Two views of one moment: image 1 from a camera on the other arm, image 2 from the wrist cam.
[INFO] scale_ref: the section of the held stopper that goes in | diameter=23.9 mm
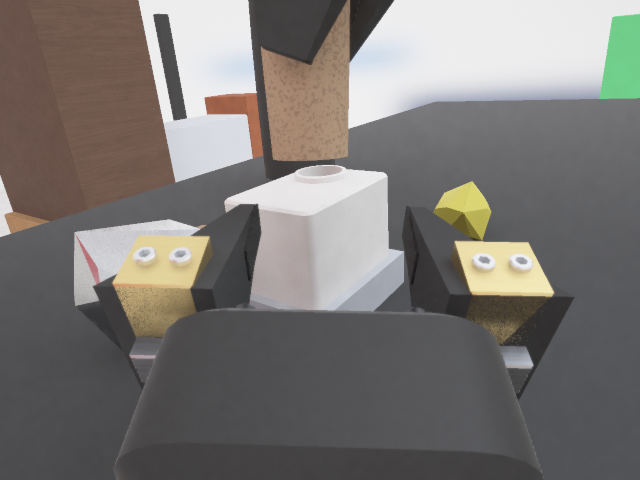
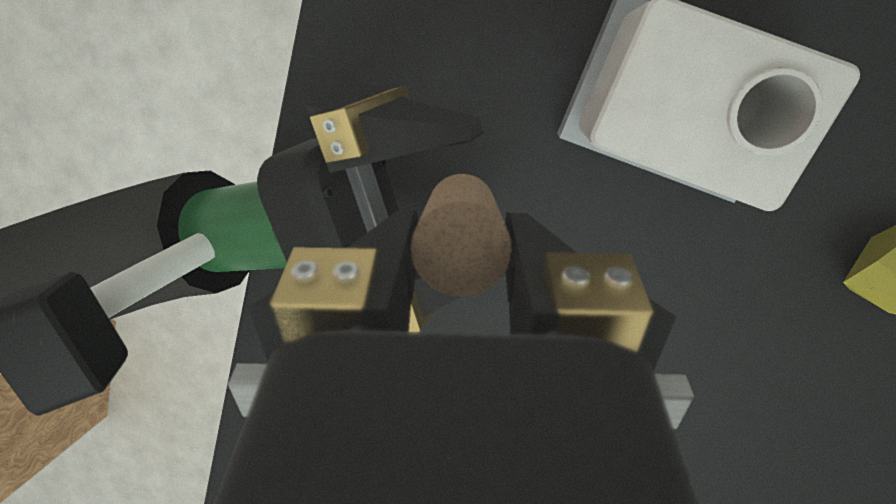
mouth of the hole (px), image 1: (320, 170)
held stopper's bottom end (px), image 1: (310, 157)
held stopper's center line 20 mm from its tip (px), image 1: (307, 85)
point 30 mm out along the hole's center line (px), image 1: (315, 114)
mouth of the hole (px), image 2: (775, 112)
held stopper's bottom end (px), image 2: (461, 206)
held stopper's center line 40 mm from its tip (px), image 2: (461, 244)
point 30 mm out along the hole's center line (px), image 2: (823, 120)
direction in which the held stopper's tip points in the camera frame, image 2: [0.03, -0.33, 0.94]
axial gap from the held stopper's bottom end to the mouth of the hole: 29.7 mm
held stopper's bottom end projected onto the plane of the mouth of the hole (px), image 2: (471, 188)
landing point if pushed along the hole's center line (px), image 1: (318, 249)
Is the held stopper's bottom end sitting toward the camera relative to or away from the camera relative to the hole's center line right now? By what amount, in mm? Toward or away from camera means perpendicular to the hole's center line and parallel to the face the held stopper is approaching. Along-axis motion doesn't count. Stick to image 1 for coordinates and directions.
toward, 108.4 mm
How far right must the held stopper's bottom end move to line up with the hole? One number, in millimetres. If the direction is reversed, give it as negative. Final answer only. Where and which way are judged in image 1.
3.3
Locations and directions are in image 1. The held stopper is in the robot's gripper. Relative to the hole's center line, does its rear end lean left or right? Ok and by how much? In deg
right, 2.0°
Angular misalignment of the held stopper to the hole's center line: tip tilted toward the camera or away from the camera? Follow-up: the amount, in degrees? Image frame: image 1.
toward, 6.3°
